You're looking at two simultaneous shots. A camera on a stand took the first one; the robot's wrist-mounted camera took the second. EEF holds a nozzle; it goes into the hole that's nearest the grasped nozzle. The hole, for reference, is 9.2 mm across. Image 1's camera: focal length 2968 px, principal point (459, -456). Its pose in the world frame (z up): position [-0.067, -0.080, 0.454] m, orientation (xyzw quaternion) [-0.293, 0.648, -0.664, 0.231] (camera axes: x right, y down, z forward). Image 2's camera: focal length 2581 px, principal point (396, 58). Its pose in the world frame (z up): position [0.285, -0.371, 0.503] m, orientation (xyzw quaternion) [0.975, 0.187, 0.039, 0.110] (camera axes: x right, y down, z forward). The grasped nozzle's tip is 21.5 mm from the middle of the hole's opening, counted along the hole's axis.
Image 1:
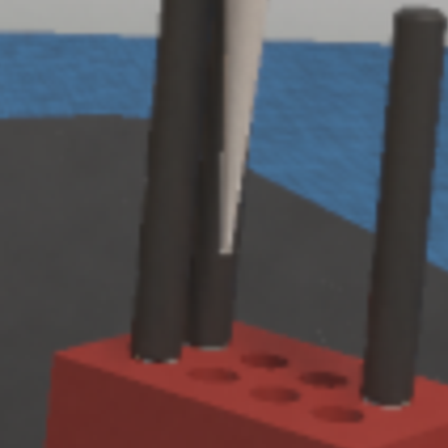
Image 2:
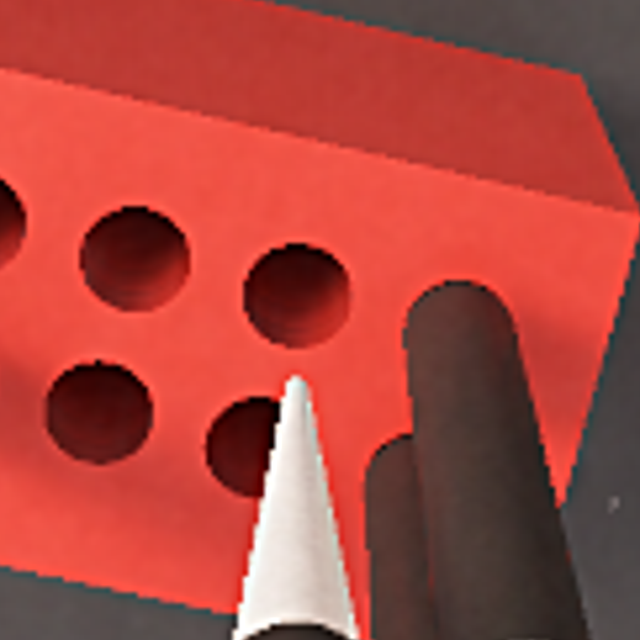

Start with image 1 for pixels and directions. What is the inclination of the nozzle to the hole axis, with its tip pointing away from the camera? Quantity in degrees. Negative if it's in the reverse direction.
0
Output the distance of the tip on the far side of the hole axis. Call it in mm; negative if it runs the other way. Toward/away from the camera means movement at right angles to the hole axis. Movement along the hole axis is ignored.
0
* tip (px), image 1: (225, 253)
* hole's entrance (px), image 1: (214, 375)
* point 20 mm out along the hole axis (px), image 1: (224, 261)
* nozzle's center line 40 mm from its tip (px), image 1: (245, 25)
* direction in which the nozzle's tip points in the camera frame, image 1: [-0.09, 1.00, 0.01]
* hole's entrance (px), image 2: (297, 296)
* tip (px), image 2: (297, 388)
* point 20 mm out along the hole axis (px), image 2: (297, 381)
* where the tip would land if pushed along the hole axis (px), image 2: (297, 295)
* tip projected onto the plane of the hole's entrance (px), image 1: (214, 375)
